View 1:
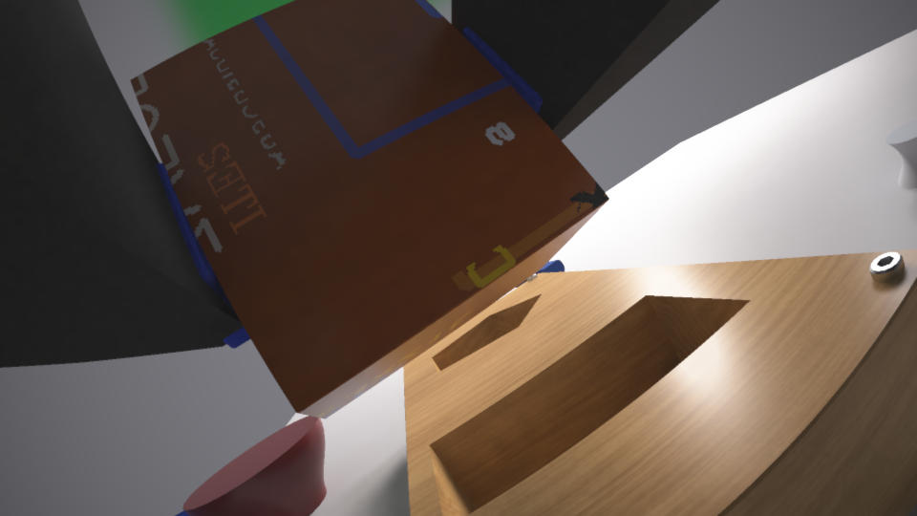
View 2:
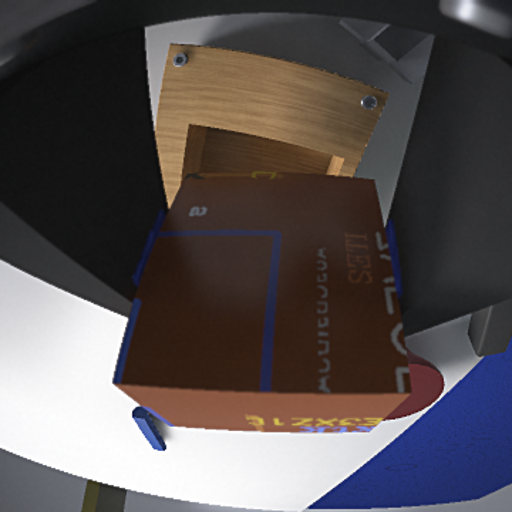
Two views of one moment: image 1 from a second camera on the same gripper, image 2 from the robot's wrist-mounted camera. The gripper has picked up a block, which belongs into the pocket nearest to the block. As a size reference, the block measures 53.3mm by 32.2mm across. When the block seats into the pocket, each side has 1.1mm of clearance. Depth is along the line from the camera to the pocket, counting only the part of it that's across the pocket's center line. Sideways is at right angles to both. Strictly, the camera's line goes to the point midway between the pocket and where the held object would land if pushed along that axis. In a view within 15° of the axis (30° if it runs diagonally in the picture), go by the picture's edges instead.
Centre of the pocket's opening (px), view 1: [573, 387]
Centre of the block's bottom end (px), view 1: [454, 322]
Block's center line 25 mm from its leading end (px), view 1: [368, 203]
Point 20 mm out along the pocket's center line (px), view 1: [512, 288]
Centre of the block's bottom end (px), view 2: [278, 214]
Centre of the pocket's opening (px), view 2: [255, 181]
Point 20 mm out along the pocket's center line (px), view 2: [245, 204]
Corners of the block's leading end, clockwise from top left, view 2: [187, 173], [374, 179], [354, 253], [204, 249]
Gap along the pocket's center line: 21 mm
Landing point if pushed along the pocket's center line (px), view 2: [283, 189]
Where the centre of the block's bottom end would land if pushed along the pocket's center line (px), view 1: [520, 423]

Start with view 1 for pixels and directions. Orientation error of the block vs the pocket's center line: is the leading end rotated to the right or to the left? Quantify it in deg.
5° right

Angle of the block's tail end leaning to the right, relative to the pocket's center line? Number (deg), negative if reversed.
-5

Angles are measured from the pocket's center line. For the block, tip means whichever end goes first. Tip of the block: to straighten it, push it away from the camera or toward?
Away

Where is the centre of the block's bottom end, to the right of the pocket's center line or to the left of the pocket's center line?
Left

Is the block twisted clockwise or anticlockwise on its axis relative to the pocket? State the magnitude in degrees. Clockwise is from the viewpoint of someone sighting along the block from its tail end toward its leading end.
13° anticlockwise

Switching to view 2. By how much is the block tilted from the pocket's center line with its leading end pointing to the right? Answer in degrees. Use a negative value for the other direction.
-3

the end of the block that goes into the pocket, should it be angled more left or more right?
right
